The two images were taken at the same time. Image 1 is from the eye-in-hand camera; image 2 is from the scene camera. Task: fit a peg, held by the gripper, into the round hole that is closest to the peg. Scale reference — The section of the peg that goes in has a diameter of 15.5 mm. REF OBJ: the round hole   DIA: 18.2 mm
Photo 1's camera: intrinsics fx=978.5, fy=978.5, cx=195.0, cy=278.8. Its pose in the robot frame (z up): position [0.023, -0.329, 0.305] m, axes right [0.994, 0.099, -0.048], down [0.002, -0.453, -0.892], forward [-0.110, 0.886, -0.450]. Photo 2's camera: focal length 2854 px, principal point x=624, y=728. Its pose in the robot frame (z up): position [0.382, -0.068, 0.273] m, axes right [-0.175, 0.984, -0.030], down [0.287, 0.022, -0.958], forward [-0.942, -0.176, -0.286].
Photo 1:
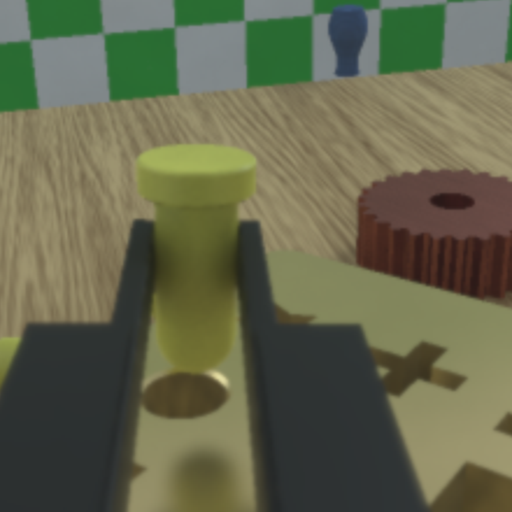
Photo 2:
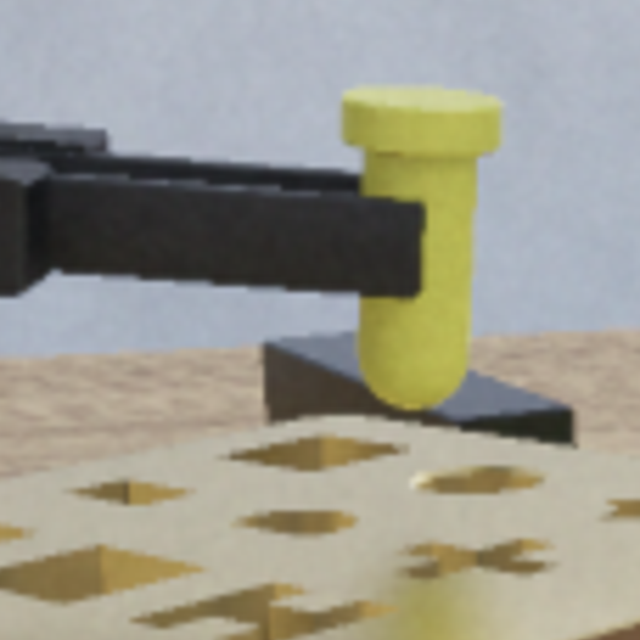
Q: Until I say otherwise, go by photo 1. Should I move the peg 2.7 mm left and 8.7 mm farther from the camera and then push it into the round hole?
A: Not yet. Tilt the peg's top 3° left and 5° closer to the camera, pivoting on its leading end. Then make that move, and guide it straight in.
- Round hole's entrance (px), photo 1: x=183, y=391
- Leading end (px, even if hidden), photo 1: x=195, y=368
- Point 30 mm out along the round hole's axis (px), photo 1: x=175, y=262
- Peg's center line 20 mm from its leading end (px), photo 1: x=196, y=273
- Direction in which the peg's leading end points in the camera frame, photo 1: [0.00, 0.93, 0.36]
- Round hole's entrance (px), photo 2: x=479, y=479
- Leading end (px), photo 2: x=411, y=406
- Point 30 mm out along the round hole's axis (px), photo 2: x=469, y=264
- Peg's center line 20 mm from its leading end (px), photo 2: x=416, y=263
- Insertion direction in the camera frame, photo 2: [0.03, 0.96, 0.29]
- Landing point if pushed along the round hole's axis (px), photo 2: x=415, y=484
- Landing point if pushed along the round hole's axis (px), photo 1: x=198, y=414
